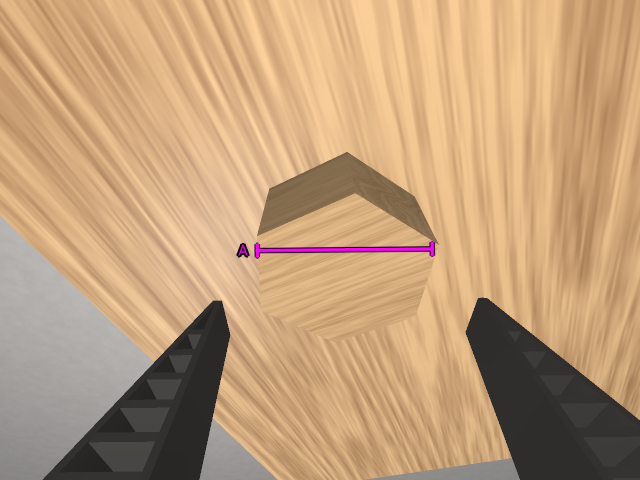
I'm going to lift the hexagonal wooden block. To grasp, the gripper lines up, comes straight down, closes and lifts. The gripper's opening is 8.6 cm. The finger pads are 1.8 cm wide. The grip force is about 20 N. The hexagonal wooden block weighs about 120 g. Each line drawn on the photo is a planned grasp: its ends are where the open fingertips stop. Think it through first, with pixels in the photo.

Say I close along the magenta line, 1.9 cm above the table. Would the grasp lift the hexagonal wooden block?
Open fingertips: (257, 250) and (432, 248)
Way in: clear.
The fingers overlap it by 2.3 cm from their tips.
Width at the pads: 7.4 cm
Once gripped, the pads press on it head-on.
Weight: about 120 g
Center of mass: (340, 251), 0.1 cm horizontally from the middle of where it's gripped
The pads can hold that.
Answer: Yes.
